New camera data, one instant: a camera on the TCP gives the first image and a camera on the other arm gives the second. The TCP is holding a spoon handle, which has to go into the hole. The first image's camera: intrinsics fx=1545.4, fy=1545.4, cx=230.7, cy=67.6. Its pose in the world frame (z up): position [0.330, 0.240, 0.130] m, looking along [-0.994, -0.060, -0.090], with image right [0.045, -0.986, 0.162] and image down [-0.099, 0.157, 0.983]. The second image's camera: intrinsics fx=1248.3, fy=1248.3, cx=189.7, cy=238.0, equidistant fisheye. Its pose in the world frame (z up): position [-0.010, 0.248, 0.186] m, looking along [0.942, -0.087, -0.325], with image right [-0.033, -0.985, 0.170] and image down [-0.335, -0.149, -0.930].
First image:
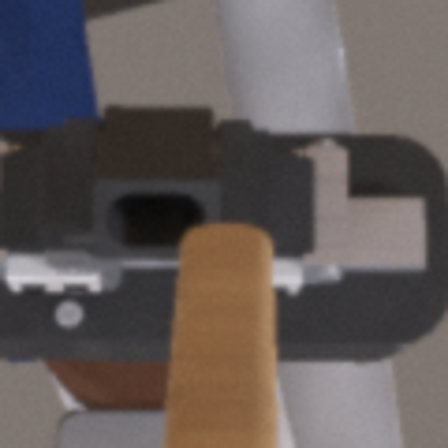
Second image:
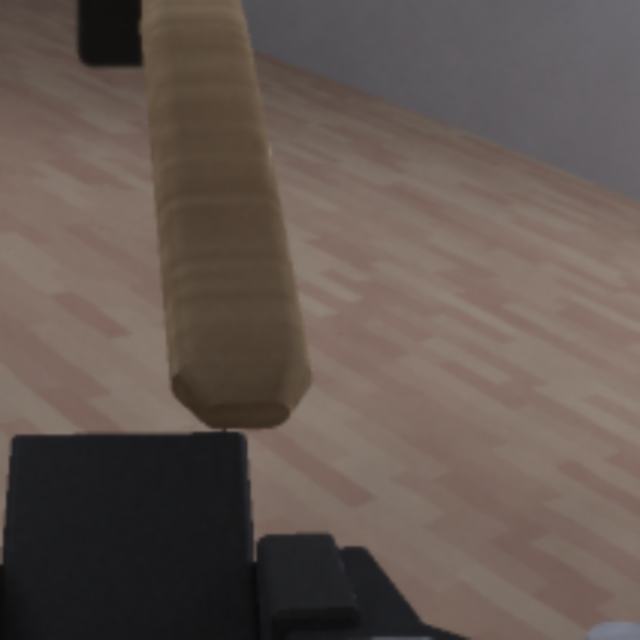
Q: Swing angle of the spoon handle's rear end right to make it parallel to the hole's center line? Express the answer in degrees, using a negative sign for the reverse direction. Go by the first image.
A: 3
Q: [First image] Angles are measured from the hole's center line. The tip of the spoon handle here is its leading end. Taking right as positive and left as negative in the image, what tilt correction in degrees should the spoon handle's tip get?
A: -3°
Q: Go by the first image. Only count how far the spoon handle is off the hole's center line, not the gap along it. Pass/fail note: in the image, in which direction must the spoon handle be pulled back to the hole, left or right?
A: Left
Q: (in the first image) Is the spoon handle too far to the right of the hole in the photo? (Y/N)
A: Y
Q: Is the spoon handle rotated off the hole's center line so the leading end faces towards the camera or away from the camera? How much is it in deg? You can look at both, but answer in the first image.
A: 3° towards
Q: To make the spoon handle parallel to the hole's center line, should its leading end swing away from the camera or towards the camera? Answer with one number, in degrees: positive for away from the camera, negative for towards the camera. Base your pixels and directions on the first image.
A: 3
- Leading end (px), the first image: [226, 236]
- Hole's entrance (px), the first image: [156, 220]
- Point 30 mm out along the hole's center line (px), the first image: [155, 302]
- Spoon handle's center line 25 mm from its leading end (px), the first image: [224, 315]
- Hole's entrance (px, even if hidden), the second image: [130, 481]
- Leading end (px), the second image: [246, 416]
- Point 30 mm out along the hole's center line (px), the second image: [132, 252]
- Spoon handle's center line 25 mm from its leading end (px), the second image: [221, 229]
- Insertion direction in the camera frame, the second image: [0.03, 0.66, -0.75]
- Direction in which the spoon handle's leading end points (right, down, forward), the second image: [0.08, 0.70, -0.71]
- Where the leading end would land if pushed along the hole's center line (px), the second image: [251, 484]
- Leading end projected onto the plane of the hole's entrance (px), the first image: [224, 217]
